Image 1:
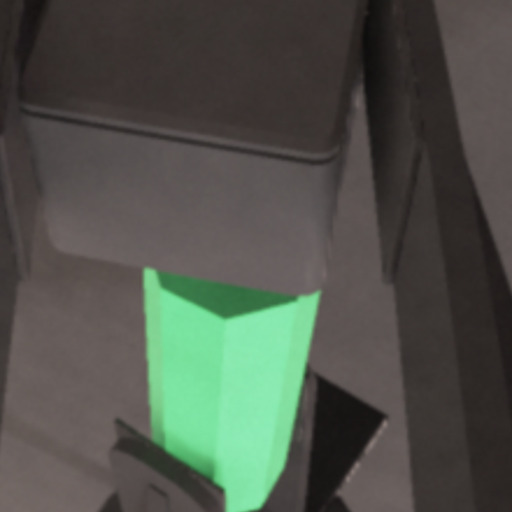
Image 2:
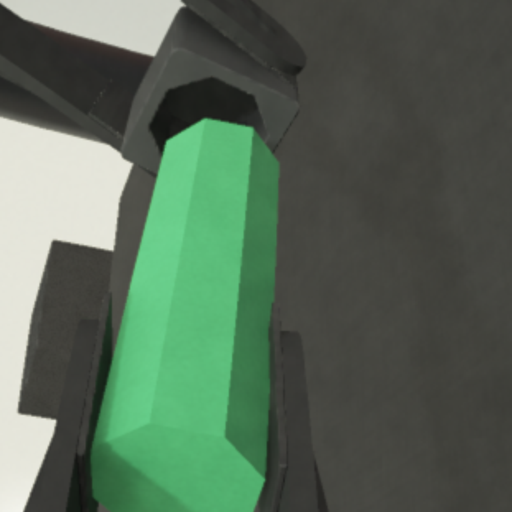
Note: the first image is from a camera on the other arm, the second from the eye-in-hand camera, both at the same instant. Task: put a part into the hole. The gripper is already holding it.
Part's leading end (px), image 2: [218, 171]
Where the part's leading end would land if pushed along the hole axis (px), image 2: [221, 126]
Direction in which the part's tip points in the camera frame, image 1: [0.00, -0.66, -0.75]
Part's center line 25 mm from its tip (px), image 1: [227, 342]
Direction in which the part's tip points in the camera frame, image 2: [0.10, -0.72, 0.68]
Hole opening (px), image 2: [208, 131]
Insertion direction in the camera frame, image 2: [0.06, -0.72, 0.69]
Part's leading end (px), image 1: [235, 238]
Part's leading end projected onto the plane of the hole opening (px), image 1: [234, 151]
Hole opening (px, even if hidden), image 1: [210, 161]
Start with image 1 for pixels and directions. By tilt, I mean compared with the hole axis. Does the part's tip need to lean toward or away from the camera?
It needs to lean toward the camera.
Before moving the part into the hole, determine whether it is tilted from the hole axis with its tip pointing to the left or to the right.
Right
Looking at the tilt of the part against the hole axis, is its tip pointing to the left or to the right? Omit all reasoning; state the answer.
Right
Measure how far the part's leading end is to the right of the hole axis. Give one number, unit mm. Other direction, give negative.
2
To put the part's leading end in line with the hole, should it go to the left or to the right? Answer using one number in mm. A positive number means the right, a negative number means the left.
-2
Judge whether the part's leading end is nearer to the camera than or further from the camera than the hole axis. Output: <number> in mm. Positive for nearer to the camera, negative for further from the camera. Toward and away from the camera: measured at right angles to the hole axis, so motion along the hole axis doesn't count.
-1
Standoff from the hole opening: 17 mm
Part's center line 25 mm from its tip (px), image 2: [205, 261]
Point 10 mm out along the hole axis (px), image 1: [212, 215]
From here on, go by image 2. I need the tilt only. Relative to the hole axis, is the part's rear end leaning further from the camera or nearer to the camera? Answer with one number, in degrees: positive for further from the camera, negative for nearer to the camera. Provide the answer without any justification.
1
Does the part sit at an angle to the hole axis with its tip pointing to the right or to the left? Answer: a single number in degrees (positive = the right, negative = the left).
3
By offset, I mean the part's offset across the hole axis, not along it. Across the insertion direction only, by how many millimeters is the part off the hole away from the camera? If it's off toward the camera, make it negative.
-1 mm
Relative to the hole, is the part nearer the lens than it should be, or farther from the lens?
Nearer
